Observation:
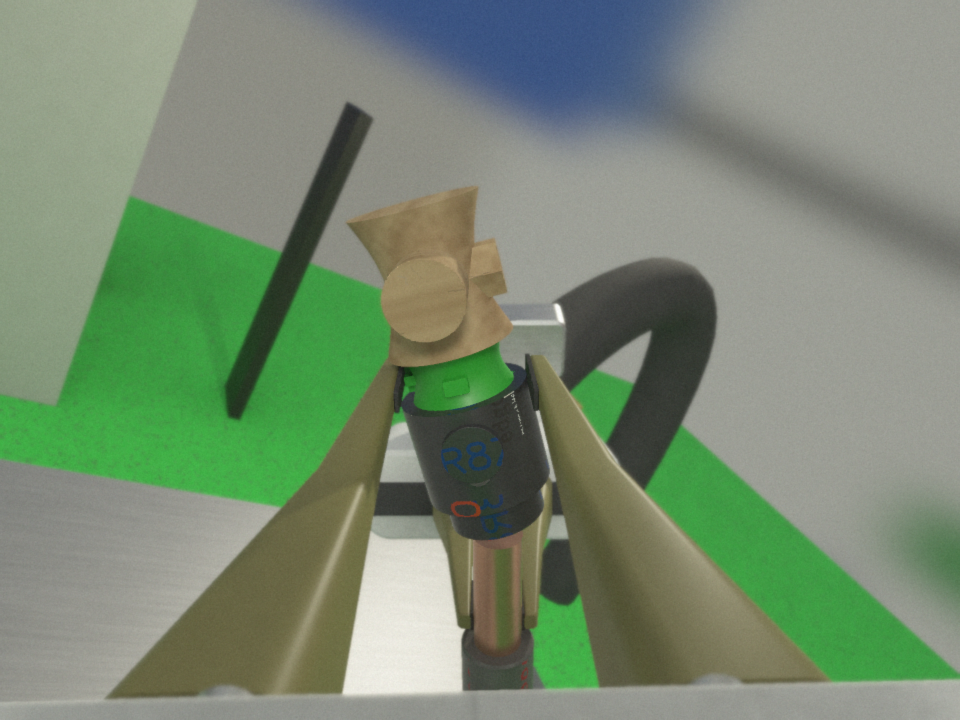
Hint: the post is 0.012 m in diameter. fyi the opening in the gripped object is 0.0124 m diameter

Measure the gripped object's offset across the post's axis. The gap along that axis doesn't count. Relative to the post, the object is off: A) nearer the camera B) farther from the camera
A
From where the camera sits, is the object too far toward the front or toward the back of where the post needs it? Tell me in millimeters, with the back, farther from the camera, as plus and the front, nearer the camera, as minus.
-5 mm
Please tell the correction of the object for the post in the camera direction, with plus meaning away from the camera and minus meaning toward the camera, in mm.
+5 mm
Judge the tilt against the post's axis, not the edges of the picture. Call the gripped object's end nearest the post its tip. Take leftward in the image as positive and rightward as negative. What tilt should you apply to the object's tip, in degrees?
14°
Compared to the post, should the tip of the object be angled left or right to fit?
Left.
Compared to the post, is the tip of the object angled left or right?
Right.
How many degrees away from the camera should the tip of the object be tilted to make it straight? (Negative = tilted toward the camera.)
3°
